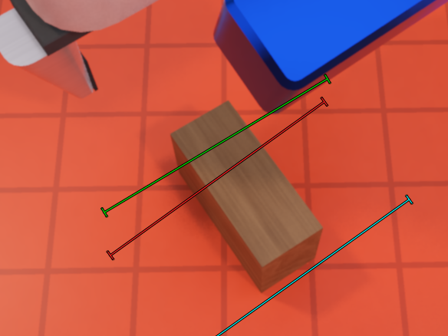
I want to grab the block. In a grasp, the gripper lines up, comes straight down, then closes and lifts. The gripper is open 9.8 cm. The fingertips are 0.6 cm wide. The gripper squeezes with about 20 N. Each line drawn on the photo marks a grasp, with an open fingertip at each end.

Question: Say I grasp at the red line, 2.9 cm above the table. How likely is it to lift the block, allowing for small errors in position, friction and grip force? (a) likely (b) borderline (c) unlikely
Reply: a
